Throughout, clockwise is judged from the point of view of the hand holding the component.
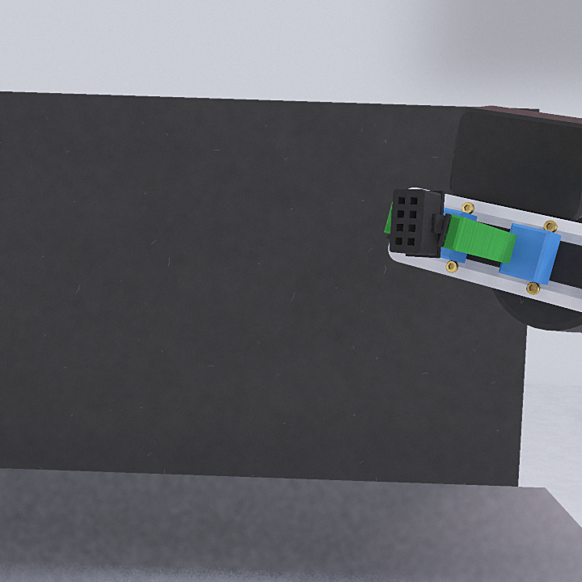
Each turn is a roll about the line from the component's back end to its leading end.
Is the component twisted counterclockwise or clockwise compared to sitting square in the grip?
Clockwise

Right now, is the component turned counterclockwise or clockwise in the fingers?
Clockwise
